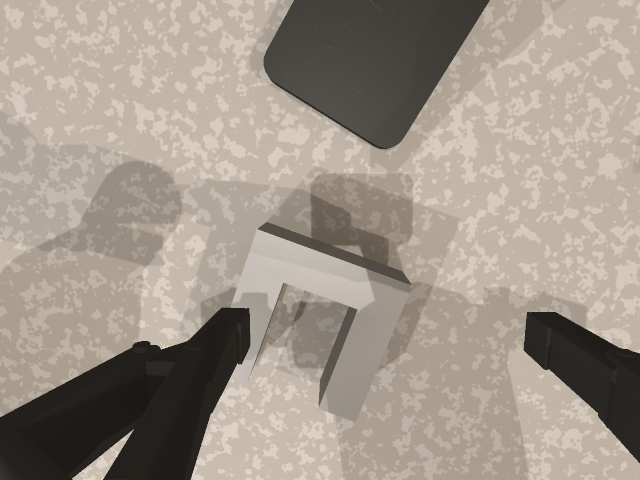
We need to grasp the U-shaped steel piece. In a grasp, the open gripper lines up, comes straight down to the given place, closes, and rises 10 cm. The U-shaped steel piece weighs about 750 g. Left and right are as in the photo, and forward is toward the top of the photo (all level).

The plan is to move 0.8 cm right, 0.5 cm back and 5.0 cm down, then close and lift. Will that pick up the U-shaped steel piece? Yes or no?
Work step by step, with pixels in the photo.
Open fingertips: [287, 300] and [493, 302]
Their height above the table: 1.3 cm
Way in: a finger hits the U-shaped steel piece at [278, 295].
Answer: No
